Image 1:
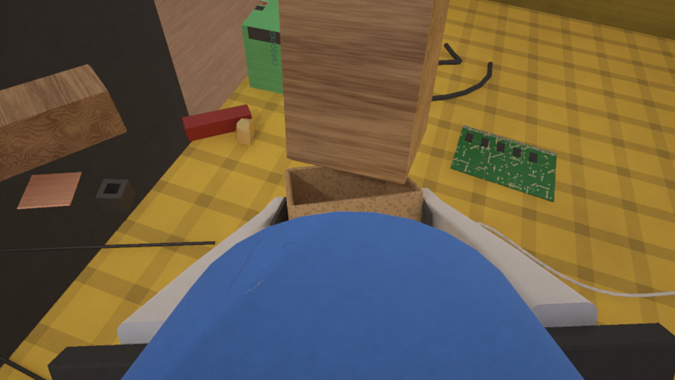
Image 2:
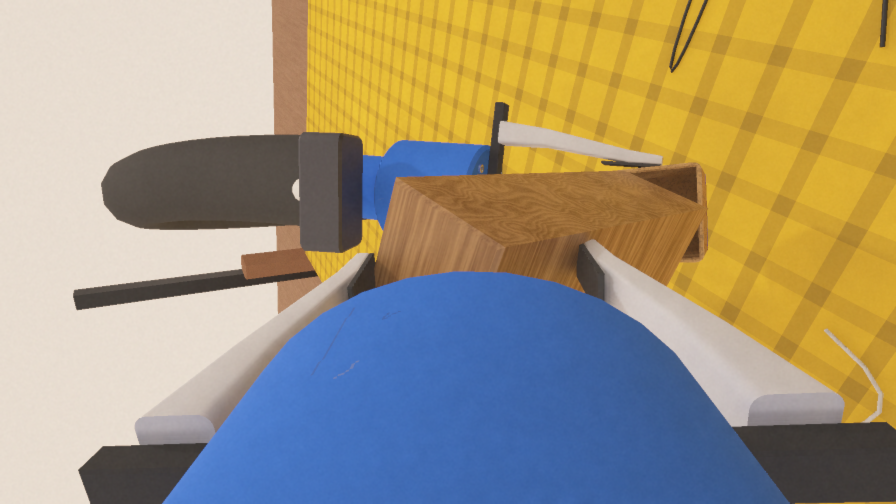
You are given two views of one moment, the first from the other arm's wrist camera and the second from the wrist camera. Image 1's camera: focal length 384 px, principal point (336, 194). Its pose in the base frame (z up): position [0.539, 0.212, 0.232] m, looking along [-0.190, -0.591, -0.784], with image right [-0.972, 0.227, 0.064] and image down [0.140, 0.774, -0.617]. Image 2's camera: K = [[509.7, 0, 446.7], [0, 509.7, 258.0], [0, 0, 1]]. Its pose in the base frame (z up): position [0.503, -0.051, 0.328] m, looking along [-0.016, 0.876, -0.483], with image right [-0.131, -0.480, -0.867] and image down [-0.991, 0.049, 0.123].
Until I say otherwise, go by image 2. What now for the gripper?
Tilt the grasped piece's rear end 16° right and 4° up in the image, pivoting on its tip. Twist it 29° counterclockwise, as seen from its rear end. Move the grasped piece 6.5 mm up in the image. Then push it straight in.

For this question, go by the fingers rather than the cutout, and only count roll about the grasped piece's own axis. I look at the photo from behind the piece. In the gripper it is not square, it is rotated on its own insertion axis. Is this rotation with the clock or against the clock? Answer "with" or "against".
with

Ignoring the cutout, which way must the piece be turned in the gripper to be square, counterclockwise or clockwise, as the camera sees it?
It must be turned counterclockwise in the gripper.

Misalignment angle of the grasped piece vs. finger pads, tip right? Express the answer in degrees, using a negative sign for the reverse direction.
41
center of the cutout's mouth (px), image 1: (346, 178)
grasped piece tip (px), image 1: (361, 145)
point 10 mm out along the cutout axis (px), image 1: (344, 153)
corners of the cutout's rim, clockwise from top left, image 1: (289, 169), (384, 159), (417, 190), (293, 204)
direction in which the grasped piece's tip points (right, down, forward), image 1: [-0.03, 0.81, 0.59]
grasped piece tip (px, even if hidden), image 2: (645, 229)
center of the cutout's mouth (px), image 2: (649, 215)
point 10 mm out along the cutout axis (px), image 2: (646, 215)
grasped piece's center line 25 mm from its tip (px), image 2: (620, 234)
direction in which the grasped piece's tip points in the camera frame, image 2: [0.70, -0.13, 0.70]
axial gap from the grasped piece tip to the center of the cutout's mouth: 12.4 mm
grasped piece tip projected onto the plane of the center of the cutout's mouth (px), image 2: (648, 228)
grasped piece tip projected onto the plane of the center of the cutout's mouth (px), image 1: (362, 177)

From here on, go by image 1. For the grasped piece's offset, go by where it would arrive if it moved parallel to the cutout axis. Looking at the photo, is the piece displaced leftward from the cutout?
No
